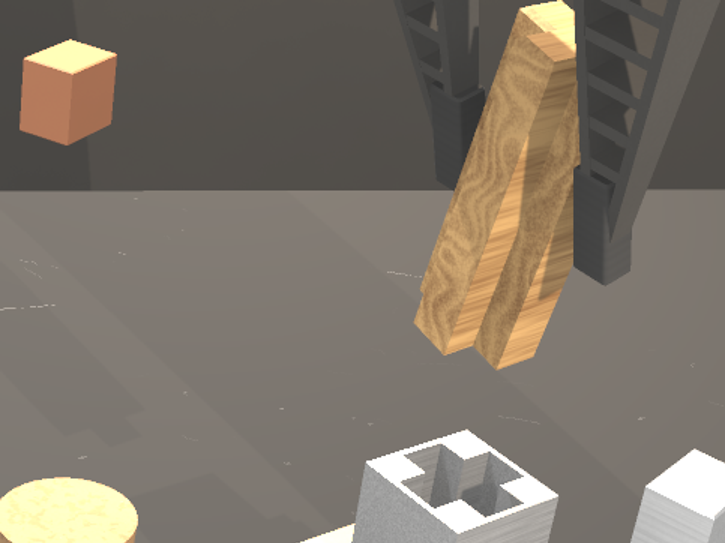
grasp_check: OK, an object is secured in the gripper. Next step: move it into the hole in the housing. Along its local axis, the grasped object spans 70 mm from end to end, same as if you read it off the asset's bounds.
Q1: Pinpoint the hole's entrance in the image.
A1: [462, 479]
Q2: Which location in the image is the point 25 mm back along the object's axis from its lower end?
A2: [510, 233]
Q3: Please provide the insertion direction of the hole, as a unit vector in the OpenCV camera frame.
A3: [-0.18, 0.87, 0.46]
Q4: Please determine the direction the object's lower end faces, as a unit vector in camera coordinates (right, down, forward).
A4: [-0.29, 0.71, 0.64]
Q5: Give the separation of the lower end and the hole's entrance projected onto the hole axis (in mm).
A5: 36.2
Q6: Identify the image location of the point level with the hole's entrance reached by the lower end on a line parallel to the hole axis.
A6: [444, 476]
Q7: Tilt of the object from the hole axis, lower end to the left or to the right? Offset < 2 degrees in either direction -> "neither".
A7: left
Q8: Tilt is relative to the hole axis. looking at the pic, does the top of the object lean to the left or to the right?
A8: right
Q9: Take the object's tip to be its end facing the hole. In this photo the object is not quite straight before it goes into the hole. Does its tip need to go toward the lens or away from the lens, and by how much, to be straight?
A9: Toward the lens, 13°
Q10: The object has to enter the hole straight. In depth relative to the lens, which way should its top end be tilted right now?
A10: Away from the lens
